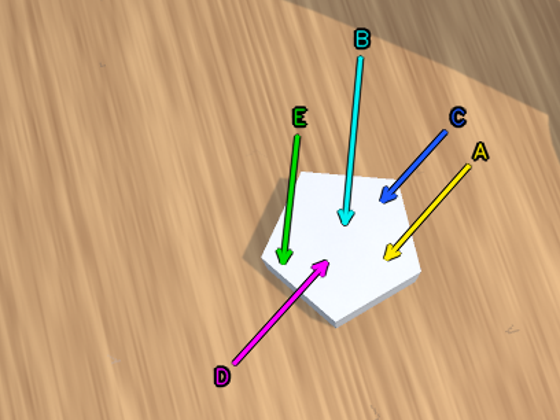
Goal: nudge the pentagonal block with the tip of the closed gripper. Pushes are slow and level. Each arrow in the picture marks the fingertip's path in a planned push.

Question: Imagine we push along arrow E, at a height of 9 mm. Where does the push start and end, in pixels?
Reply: From (297, 136) to (283, 262)

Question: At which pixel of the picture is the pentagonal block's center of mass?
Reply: (343, 246)

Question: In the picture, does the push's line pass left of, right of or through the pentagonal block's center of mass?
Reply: Left of it

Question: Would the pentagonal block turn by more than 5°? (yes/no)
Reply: yes
